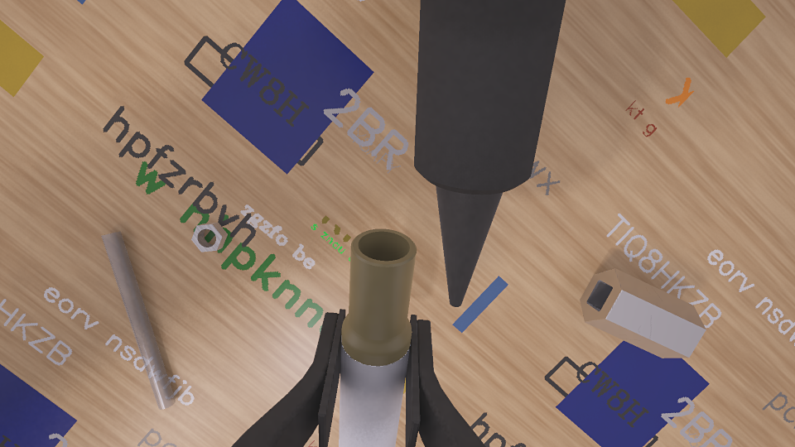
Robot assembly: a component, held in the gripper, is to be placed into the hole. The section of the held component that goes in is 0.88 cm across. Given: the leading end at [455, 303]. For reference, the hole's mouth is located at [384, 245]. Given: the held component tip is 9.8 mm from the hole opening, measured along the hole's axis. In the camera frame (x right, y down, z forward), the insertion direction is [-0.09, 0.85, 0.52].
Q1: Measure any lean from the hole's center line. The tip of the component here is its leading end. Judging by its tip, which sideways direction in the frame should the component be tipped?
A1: Left

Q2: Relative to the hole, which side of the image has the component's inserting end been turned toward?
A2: Right

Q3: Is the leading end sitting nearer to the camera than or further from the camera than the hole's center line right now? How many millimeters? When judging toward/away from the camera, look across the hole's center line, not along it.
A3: nearer, 26.4 mm

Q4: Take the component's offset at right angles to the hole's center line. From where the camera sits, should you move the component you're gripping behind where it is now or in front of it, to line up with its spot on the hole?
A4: Behind
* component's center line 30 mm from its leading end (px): [480, 91]
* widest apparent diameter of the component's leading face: 12 px
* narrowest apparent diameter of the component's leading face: 8 px
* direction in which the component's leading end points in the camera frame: [-0.02, 0.86, 0.50]
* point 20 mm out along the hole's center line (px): [391, 159]
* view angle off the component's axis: 49°
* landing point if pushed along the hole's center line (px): [445, 349]
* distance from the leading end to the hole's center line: 29.8 mm
